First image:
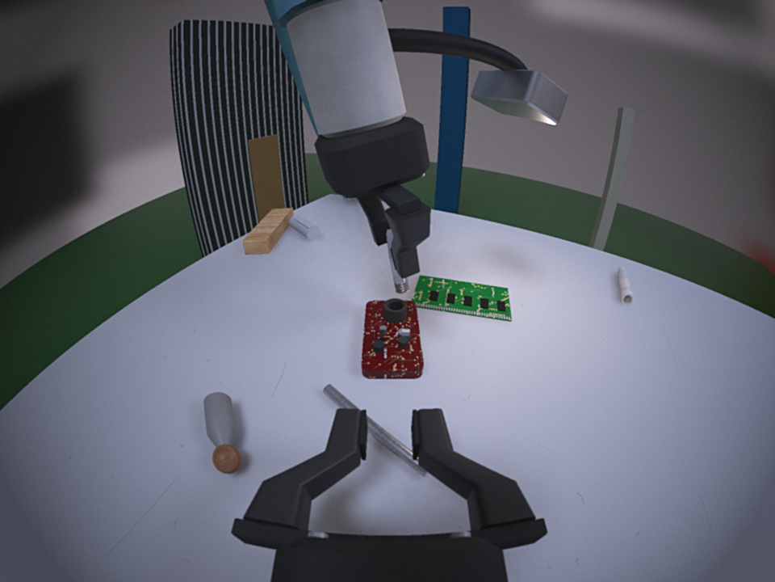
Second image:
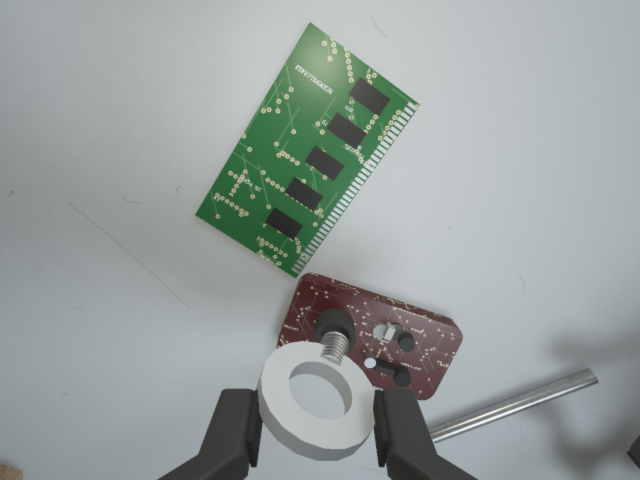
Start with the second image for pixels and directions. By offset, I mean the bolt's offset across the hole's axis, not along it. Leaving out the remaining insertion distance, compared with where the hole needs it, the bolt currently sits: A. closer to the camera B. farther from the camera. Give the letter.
A
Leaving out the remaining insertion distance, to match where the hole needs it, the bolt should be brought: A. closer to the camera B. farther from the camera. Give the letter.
B
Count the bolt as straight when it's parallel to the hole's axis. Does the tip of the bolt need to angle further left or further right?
Further left
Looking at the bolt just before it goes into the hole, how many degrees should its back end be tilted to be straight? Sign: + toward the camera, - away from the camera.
+6°
